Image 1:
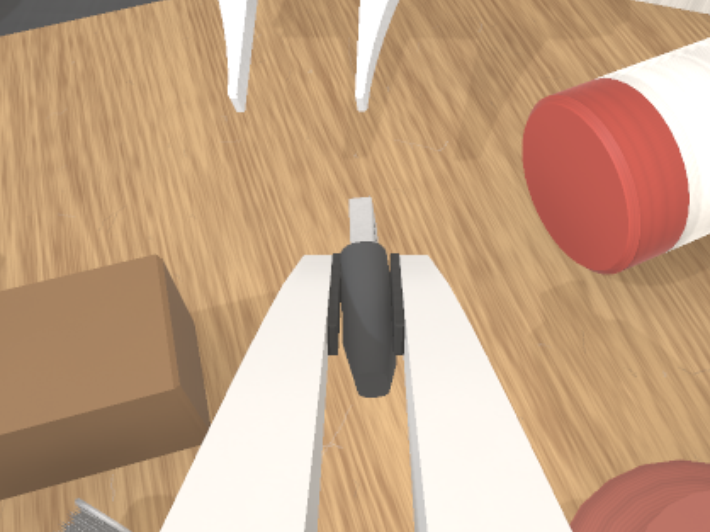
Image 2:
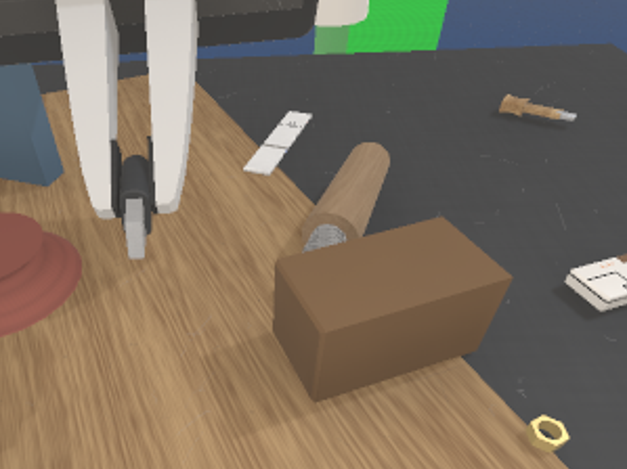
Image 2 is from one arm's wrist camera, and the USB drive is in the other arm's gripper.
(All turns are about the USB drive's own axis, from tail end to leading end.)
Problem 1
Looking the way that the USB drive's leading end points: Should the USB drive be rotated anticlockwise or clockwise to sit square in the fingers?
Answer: clockwise
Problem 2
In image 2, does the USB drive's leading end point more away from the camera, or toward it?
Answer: toward
